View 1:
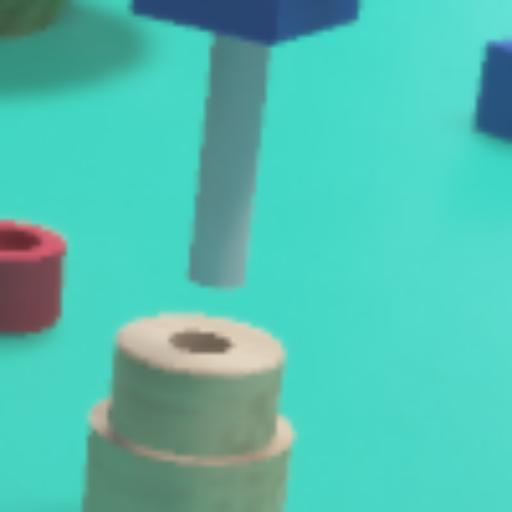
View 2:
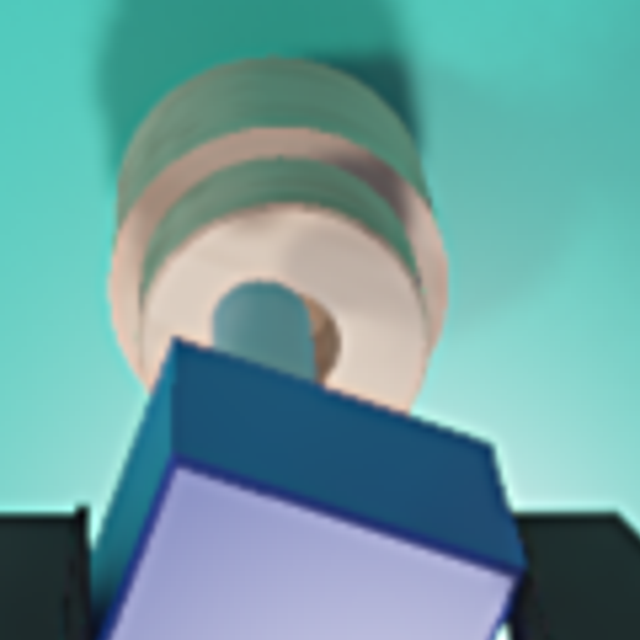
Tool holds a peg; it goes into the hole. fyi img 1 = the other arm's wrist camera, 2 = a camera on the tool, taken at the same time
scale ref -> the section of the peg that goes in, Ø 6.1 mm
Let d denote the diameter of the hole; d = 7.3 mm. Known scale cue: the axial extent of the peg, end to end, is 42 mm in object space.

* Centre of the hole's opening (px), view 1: (200, 342)
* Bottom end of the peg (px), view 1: (216, 279)
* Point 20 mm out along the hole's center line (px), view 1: (219, 165)
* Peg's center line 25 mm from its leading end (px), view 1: (241, 45)
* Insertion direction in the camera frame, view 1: [-0.08, 0.90, 0.42]
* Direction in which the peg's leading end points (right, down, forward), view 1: [-0.08, 0.90, 0.42]
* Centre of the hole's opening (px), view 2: (284, 344)
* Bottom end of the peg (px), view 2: (260, 326)
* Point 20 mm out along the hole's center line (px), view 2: (296, 480)
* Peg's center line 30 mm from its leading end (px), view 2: (276, 554)
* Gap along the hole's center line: 0.91 cm
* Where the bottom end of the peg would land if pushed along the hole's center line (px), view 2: (256, 272)
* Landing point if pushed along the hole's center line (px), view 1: (207, 359)
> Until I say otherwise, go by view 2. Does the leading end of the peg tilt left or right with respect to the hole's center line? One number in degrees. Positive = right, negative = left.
0
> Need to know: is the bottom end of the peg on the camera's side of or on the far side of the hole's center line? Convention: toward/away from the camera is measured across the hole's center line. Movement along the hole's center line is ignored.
Camera's side
